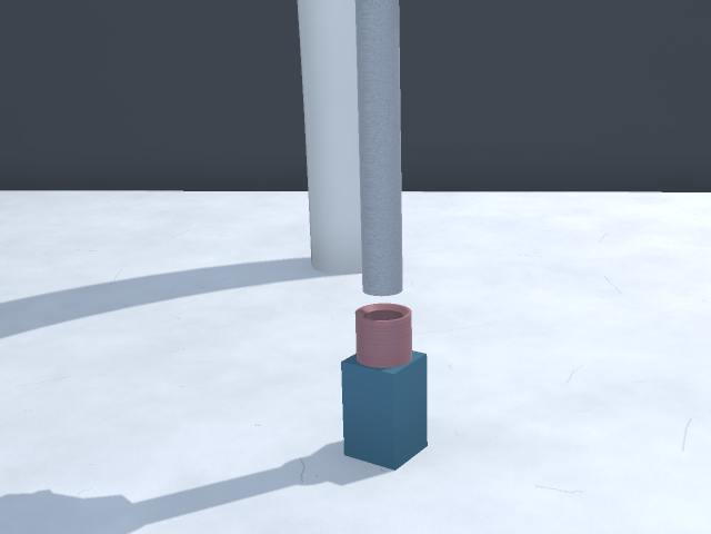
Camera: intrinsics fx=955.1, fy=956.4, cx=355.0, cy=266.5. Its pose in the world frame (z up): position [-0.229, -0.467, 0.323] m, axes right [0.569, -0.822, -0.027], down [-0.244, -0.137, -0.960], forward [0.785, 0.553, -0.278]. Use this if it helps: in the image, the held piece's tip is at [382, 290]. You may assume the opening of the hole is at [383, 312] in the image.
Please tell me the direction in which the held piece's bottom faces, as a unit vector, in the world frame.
[0.00, 0.00, -1.00]
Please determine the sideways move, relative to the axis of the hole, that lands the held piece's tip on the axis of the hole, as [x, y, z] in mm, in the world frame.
[0.0, -0.1, 0.0]
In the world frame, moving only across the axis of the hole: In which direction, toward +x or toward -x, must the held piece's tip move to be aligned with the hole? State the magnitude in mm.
0 mm
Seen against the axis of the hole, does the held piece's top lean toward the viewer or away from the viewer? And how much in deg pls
0°
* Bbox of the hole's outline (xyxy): [362, 305, 403, 318]
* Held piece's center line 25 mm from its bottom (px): [381, 229]
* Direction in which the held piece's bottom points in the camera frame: [0.03, 0.96, 0.28]
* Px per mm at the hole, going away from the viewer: 0.8
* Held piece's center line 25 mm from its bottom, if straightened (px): [381, 229]
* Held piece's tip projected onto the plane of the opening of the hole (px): [383, 312]
